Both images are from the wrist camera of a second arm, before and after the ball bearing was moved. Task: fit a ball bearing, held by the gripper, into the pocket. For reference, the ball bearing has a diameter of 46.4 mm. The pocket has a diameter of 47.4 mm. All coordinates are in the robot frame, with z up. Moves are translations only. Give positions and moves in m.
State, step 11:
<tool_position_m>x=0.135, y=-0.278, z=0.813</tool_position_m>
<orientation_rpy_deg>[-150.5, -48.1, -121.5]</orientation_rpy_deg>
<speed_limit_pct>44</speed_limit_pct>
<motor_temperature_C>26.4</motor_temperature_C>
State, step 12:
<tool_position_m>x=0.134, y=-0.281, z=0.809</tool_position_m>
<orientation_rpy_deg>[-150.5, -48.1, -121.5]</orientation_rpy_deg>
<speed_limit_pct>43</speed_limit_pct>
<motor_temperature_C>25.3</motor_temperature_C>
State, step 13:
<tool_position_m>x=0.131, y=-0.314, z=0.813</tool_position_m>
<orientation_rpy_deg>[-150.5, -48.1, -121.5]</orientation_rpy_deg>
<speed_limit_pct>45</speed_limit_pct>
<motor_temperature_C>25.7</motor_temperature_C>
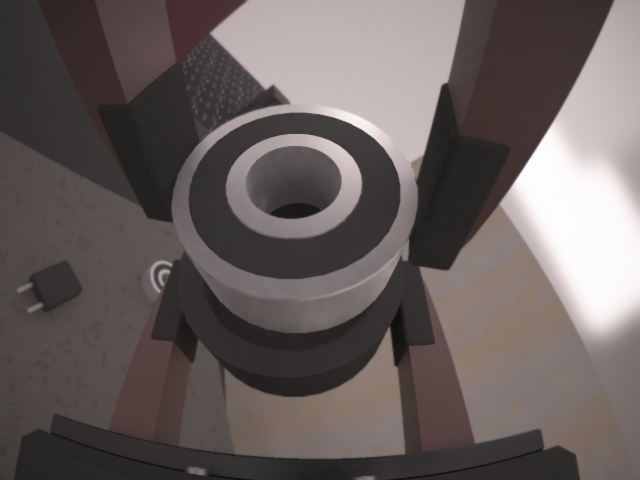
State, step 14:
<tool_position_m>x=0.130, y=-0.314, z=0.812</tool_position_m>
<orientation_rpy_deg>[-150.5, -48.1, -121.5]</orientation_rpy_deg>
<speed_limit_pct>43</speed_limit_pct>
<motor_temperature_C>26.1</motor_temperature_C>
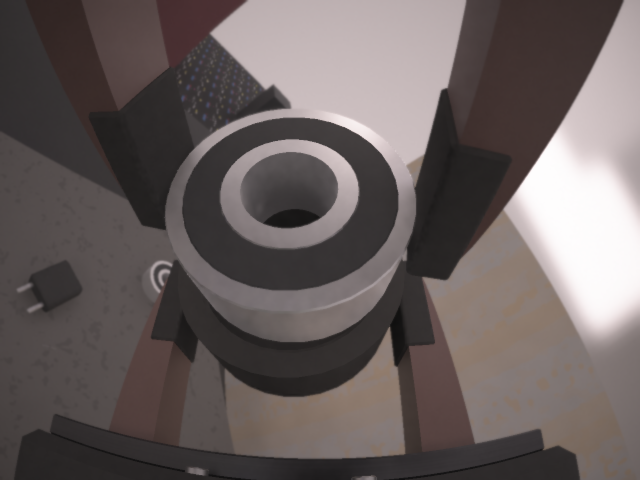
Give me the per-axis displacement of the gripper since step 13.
x=-0.001, y=0.000, z=-0.001
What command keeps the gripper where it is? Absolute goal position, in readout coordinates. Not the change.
x=0.130, y=-0.314, z=0.812
